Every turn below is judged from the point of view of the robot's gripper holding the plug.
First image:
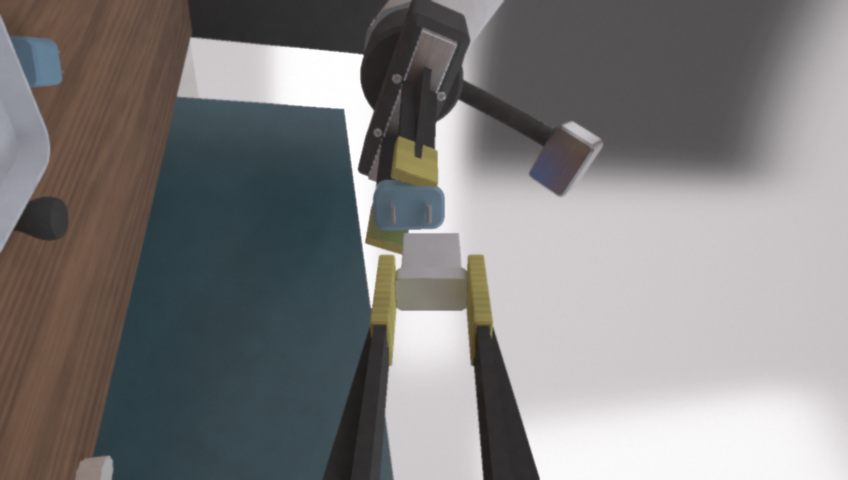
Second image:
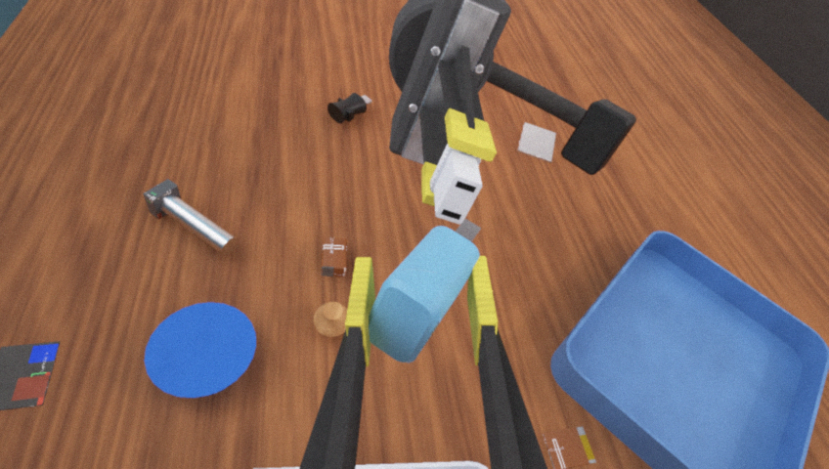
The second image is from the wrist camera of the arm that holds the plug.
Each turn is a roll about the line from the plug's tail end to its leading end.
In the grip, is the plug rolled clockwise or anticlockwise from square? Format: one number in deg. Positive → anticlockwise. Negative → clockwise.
-22
